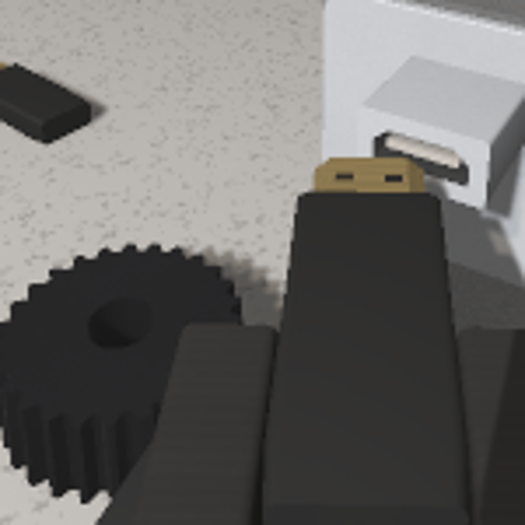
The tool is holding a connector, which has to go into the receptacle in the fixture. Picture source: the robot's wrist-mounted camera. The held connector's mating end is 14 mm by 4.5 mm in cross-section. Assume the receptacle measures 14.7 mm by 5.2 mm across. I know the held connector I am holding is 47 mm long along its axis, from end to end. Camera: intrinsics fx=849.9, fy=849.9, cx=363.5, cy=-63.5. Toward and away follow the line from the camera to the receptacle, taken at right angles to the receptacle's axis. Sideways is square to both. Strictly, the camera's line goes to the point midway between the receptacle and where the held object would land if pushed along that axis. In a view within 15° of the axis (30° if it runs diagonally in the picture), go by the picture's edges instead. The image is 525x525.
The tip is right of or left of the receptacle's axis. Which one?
left
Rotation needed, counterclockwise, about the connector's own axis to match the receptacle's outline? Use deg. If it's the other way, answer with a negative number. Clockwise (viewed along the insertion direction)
-1
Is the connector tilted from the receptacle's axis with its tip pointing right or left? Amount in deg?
left, 24 degrees
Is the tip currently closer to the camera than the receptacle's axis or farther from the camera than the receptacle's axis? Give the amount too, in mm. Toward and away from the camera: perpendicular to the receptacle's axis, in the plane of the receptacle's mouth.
closer, 2 mm
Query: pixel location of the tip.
(368, 171)
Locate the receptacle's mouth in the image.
(419, 156)
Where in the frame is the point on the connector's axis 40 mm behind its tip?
(365, 459)
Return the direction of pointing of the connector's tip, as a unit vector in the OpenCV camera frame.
[0.01, -0.36, 0.93]
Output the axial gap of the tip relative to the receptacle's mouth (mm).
11 mm
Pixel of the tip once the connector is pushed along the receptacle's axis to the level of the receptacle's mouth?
(405, 130)
